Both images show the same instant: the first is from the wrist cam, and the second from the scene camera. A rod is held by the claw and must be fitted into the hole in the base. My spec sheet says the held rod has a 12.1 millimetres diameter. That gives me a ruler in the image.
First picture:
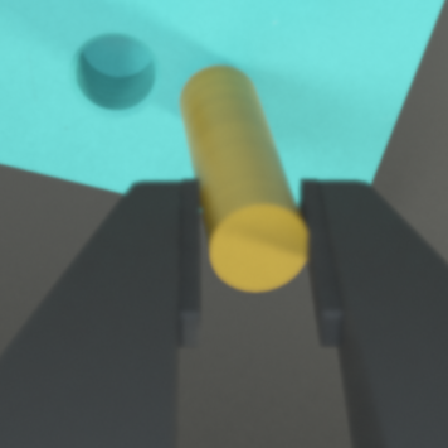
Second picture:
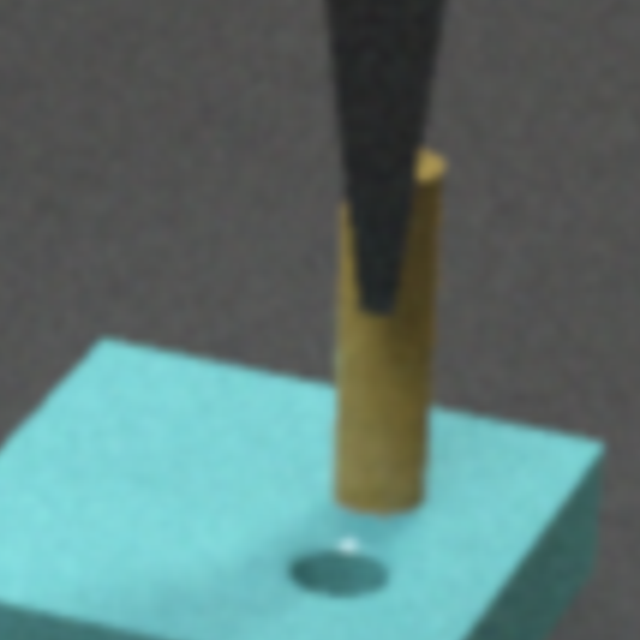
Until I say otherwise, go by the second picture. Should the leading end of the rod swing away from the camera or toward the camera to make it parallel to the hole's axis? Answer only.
Away
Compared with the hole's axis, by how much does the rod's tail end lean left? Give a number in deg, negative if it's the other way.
0
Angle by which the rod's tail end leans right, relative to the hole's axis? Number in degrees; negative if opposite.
0
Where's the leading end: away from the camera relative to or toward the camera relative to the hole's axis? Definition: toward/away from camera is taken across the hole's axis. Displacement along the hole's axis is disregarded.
Away
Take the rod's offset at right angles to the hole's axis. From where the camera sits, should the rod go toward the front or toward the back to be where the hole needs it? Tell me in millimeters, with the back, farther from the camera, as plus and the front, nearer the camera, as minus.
-15.5 mm
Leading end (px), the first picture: (218, 101)
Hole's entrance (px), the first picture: (115, 75)
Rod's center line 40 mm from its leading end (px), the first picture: (254, 231)
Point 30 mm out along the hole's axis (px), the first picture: (105, 165)
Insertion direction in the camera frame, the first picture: [-0.04, -0.46, 0.89]
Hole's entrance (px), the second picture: (340, 568)
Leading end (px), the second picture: (379, 495)
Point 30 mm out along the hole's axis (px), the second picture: (349, 351)
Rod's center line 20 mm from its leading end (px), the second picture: (385, 348)
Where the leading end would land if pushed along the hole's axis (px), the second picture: (378, 509)
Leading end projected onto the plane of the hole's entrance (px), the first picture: (218, 96)
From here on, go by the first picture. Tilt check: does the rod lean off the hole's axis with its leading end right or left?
Left
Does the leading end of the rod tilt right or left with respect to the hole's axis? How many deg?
Left, 4°
